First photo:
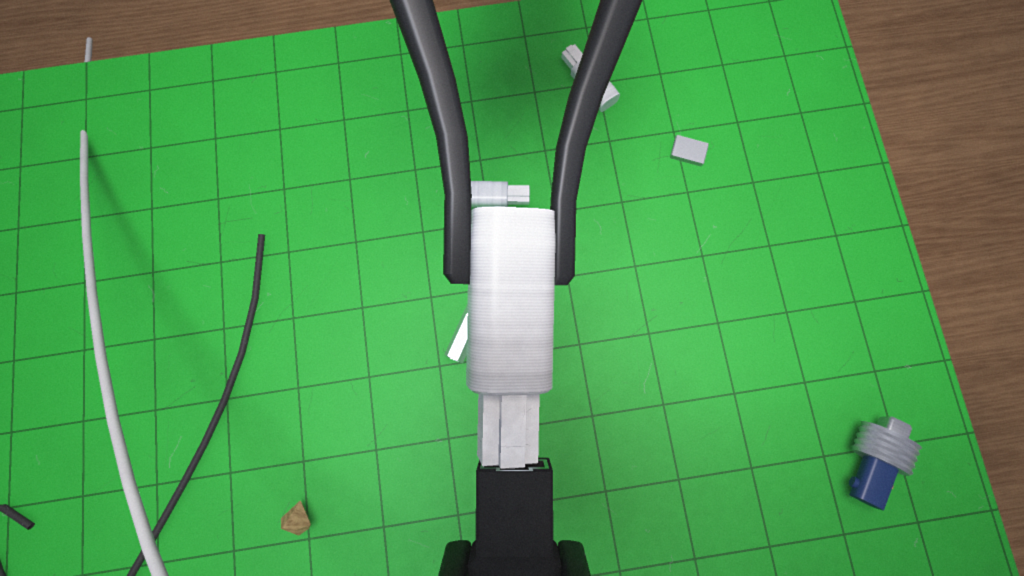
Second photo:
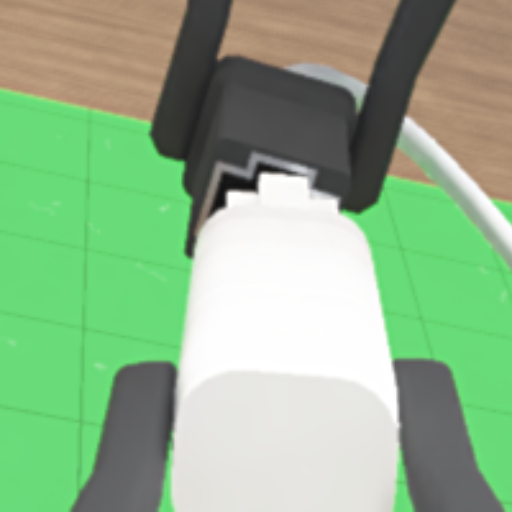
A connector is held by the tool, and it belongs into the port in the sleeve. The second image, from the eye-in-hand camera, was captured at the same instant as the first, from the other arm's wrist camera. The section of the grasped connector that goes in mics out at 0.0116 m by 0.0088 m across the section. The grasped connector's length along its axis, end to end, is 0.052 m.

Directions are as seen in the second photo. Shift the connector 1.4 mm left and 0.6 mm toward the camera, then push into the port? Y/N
No. Swing the connector's rear end 7° away from the camera, pivoting on its leading end. Twist it 12° clockwise, as seen from its rear end. Then make that move, and guide it straight in.
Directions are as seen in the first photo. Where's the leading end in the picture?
(507, 460)
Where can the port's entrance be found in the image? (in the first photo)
(514, 464)
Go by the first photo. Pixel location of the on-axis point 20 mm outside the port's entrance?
(514, 367)
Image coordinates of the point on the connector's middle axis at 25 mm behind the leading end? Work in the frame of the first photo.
(509, 340)
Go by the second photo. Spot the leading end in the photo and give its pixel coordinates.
(279, 225)
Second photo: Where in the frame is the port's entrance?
(266, 216)
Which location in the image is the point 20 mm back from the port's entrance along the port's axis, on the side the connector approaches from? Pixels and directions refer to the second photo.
(263, 310)
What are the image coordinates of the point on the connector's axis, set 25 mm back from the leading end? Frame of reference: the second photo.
(281, 318)
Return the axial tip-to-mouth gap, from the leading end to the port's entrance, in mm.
0.8
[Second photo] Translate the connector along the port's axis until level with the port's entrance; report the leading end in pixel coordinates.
(279, 222)
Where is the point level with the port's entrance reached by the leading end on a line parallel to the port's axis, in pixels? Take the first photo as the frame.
(507, 463)
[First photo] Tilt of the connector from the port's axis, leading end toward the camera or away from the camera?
Away
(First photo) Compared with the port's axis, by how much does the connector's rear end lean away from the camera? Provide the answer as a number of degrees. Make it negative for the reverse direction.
-6
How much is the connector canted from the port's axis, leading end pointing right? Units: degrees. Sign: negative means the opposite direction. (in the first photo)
-1
